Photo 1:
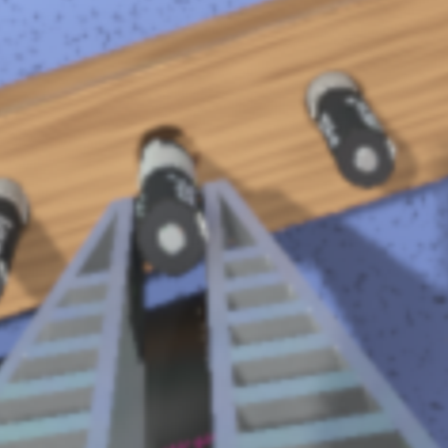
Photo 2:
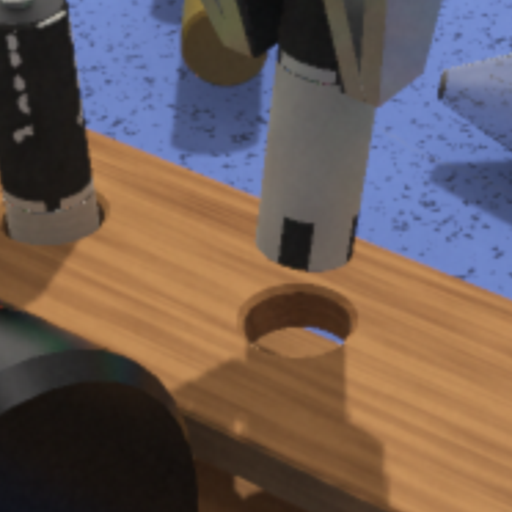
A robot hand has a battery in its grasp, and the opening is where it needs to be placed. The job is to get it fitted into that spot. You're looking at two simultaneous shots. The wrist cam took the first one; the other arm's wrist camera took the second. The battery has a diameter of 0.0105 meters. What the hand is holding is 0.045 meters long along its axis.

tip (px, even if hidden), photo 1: [166, 169]
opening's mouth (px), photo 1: [167, 158]
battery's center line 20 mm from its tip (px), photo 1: [168, 195]
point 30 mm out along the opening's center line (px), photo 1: [169, 230]
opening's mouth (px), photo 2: [297, 319]
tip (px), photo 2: [303, 249]
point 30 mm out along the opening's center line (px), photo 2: [288, 72]
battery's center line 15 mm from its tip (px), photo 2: [321, 120]
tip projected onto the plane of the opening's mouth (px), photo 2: [305, 313]
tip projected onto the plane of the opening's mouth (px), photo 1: [166, 151]

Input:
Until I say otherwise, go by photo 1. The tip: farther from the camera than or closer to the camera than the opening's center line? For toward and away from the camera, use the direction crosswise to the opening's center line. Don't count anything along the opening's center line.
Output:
closer

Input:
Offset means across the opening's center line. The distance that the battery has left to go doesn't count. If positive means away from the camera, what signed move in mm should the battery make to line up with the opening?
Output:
+1.3 mm

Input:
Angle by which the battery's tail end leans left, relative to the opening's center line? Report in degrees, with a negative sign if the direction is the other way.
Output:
-0.7

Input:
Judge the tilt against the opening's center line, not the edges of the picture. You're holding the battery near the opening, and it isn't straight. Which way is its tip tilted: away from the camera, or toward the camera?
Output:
away

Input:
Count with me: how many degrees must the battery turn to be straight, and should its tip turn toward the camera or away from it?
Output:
10.0 degrees, toward the camera.

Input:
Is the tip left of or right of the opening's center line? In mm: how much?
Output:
0.3 mm left

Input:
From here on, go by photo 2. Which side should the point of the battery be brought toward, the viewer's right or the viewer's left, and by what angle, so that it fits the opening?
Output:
The viewer's right, 8.5°
